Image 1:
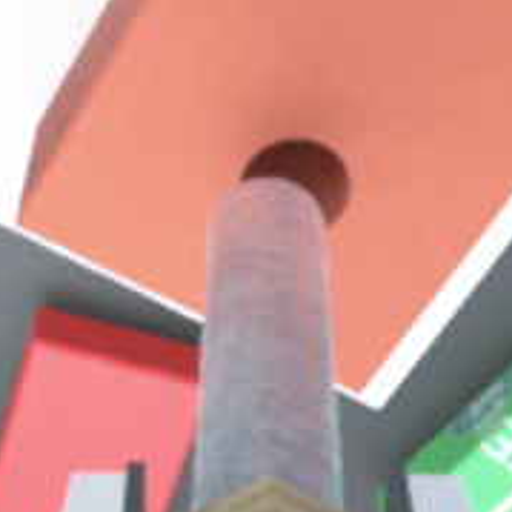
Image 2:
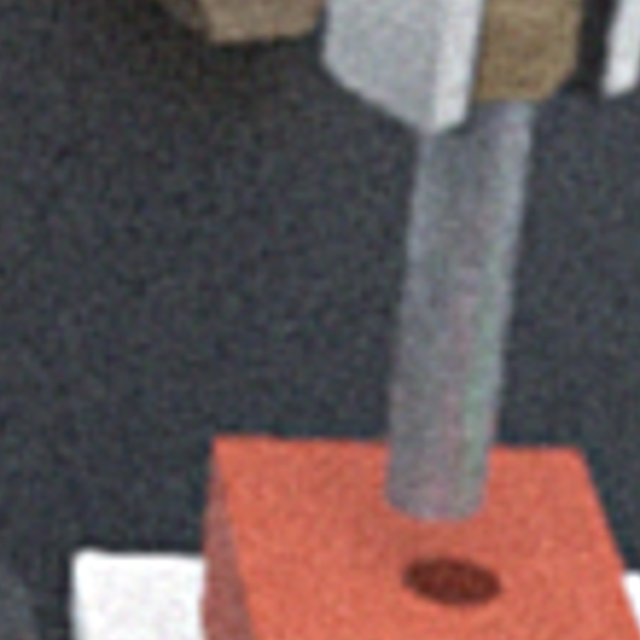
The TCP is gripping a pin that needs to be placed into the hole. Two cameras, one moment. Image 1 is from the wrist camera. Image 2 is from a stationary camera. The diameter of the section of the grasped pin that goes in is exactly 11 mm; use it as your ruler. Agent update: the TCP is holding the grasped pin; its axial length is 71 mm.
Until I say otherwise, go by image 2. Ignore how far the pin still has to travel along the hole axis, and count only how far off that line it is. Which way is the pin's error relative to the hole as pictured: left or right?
Left

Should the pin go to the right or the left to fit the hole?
It should go to the right.

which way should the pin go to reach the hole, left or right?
right

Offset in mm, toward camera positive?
1 mm

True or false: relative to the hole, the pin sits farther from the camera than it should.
False
